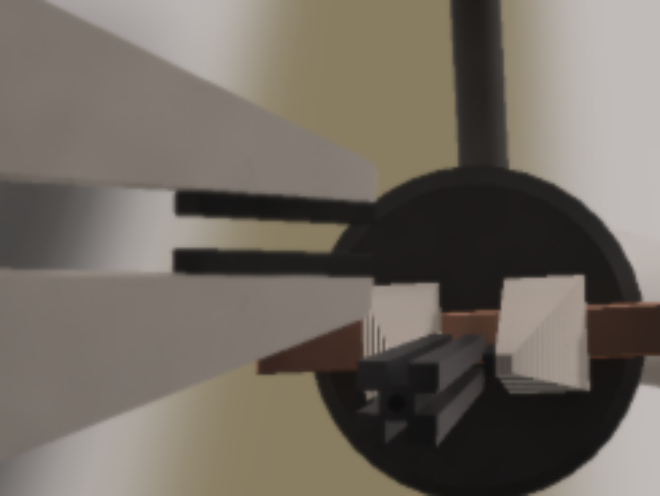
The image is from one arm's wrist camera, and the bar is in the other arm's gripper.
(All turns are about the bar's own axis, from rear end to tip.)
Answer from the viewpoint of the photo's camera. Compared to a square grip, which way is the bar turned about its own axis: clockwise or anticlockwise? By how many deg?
5° clockwise

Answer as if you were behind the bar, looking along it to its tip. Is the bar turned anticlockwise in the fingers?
Yes
